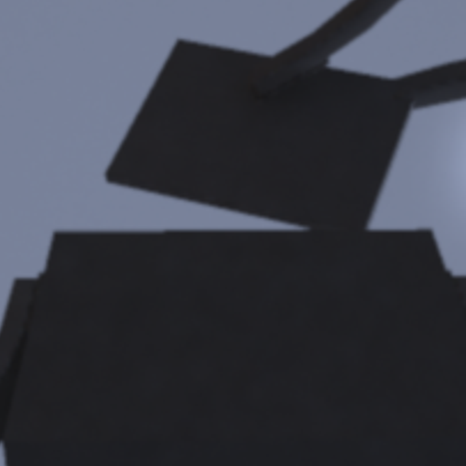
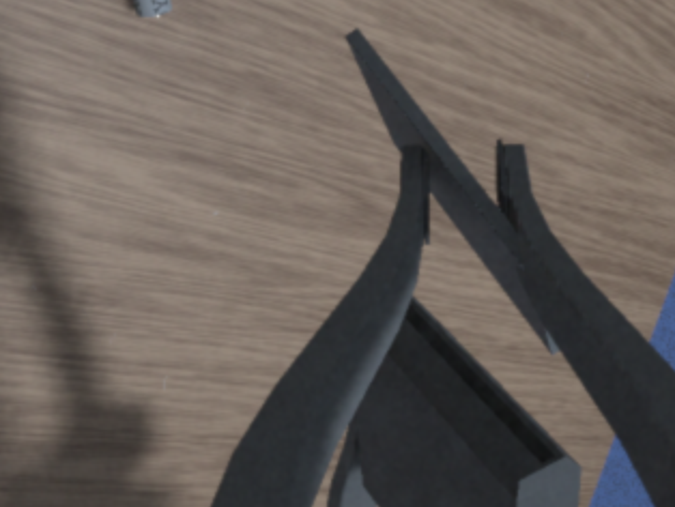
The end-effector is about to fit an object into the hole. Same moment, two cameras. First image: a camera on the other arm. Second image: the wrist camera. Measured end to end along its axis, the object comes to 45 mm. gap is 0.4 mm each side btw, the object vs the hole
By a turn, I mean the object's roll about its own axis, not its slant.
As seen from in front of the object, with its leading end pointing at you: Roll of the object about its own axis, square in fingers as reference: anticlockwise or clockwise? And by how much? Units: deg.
clockwise, 32°

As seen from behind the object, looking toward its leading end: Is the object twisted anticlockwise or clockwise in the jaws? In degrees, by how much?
anticlockwise, 32°
